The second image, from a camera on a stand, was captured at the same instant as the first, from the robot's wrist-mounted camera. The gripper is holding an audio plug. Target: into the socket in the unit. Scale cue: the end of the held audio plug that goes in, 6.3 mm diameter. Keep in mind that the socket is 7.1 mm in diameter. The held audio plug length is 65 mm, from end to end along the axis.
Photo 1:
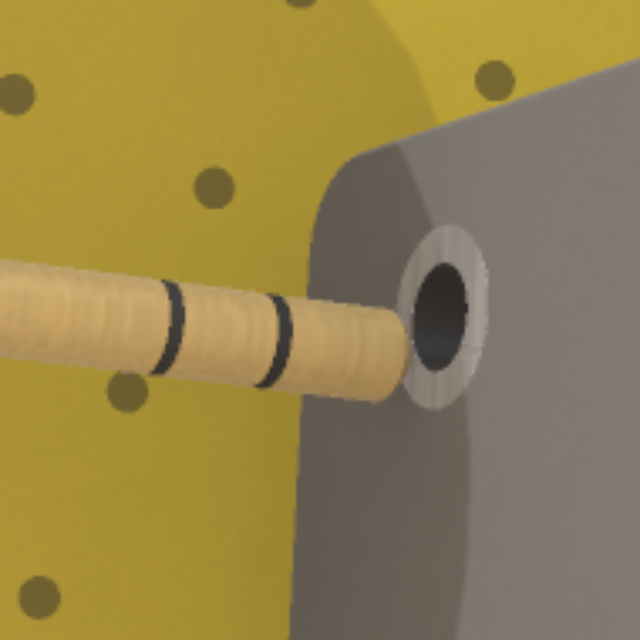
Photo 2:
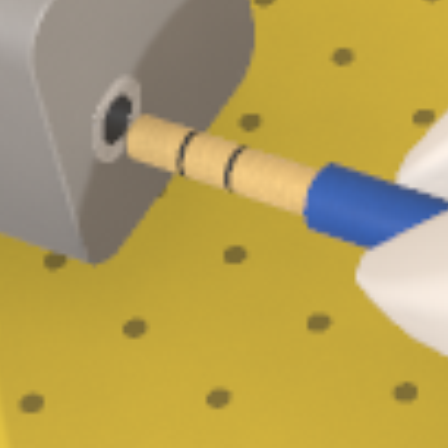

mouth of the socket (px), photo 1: (439, 317)
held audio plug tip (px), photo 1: (393, 357)
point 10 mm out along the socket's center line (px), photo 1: (291, 306)
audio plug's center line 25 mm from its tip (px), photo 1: (42, 313)
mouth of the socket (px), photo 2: (116, 119)
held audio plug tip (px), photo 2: (134, 135)
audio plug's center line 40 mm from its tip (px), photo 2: (388, 218)
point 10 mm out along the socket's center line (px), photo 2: (181, 140)
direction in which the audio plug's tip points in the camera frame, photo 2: [-0.90, -0.29, 0.33]
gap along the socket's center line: 0.3 mm
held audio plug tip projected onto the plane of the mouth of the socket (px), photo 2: (132, 134)
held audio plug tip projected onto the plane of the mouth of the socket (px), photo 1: (397, 357)

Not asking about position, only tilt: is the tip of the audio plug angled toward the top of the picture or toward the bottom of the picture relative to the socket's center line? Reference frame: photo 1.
down

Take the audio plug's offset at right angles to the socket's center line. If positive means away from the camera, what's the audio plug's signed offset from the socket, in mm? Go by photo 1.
+5.1 mm

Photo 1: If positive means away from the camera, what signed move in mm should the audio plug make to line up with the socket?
-5.1 mm

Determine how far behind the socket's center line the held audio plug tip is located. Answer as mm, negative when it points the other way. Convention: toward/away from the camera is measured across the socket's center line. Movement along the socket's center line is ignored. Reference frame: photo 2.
+5.8

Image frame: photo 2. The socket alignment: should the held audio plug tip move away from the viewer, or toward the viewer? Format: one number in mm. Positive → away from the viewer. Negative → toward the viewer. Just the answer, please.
-5.8

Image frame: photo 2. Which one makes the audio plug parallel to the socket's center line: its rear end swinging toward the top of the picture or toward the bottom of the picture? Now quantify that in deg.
0.0 degrees
